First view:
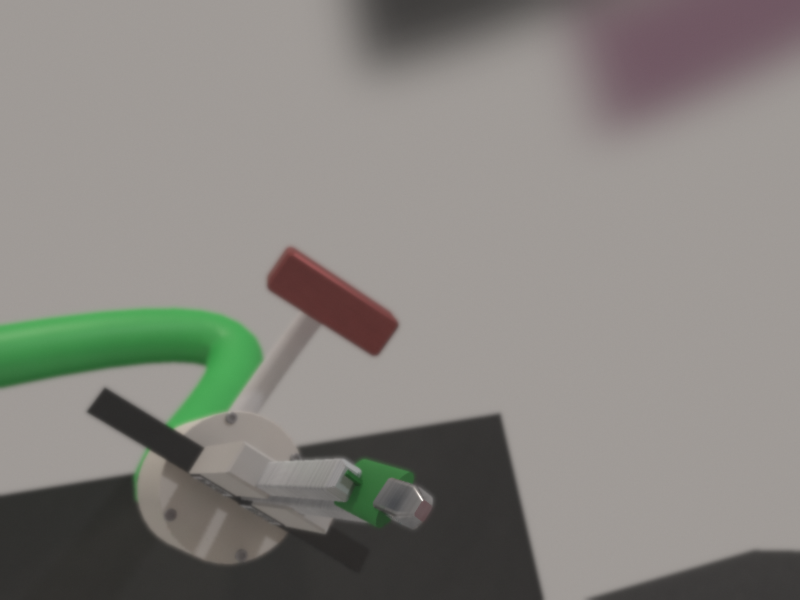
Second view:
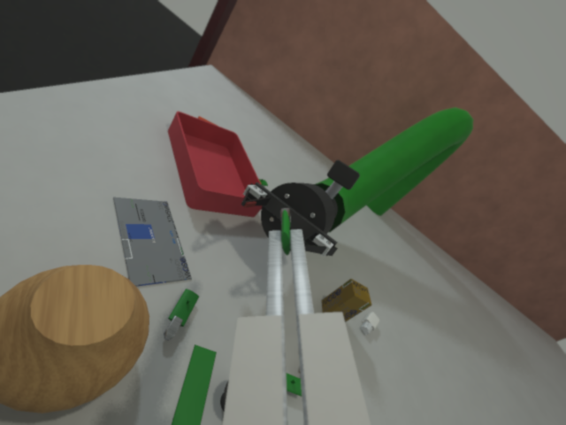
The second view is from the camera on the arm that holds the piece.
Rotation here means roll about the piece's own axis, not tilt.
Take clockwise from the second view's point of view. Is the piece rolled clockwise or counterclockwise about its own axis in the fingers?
counterclockwise

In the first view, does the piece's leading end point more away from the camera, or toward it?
toward

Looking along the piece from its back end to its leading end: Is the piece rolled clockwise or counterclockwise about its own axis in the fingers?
counterclockwise
